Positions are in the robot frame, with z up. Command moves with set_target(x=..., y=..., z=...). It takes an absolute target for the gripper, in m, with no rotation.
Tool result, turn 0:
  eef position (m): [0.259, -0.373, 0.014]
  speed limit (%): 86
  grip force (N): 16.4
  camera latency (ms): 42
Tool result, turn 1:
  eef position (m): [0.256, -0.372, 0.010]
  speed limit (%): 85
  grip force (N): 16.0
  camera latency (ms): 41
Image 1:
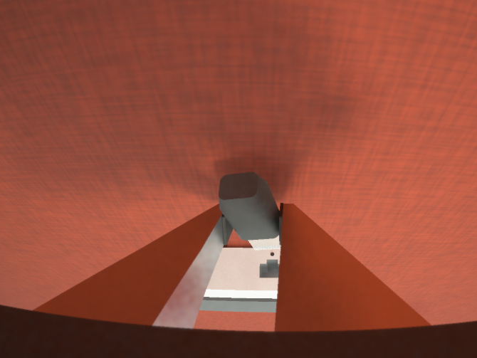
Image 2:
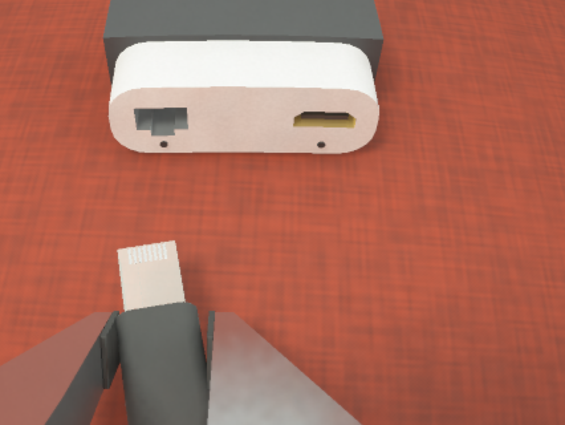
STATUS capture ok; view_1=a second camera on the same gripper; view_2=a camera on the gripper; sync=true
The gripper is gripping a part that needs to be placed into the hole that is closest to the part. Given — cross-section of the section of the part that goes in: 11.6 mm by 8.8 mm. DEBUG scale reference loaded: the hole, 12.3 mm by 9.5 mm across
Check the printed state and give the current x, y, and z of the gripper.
[0.256, -0.372, 0.010]
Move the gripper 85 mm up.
set_target(x=0.256, y=-0.372, z=0.095)
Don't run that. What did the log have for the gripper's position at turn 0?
[0.259, -0.373, 0.014]
